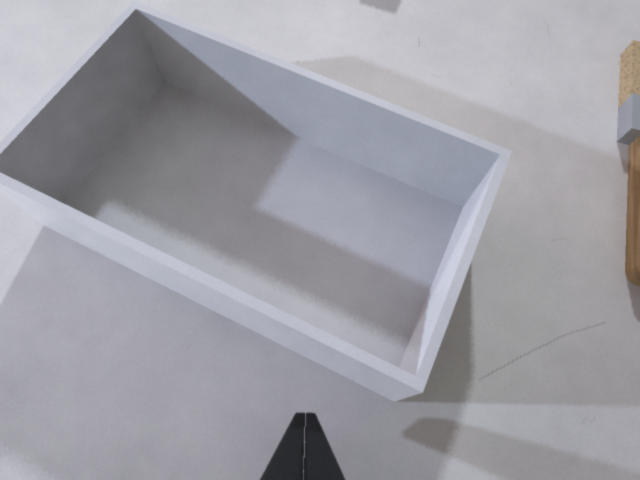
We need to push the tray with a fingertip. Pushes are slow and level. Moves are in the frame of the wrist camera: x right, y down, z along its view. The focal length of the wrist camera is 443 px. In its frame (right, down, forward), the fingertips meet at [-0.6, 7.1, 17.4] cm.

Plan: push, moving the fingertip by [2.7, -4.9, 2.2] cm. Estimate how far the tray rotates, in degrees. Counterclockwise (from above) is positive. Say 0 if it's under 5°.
16

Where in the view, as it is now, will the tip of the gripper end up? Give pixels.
[368, 288]

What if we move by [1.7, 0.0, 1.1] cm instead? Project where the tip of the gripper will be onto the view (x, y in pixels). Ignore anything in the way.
[346, 410]
